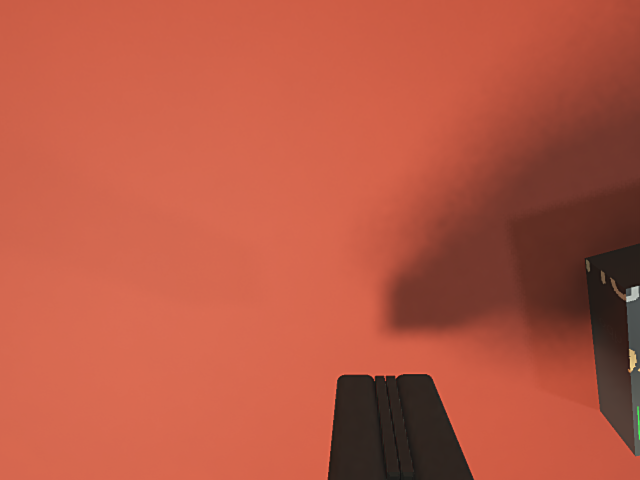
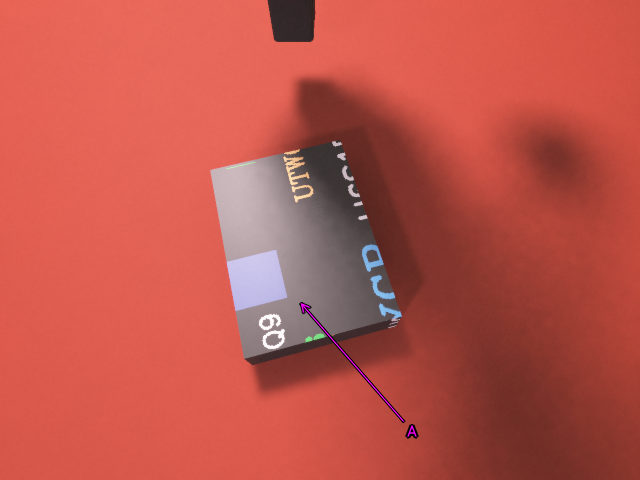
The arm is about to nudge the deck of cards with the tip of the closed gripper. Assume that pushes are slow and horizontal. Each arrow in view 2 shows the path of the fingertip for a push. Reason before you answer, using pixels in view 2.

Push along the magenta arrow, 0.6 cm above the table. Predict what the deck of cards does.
Center of mass: (299, 245)
Path: (403, 421) to (301, 303)
Looking along the push, its line passes 1.6 cm left of the center of mass.
Pushing on the left turns it clockwise.
Answer: It slides, and turns clockwise by about 15° (seen from above).
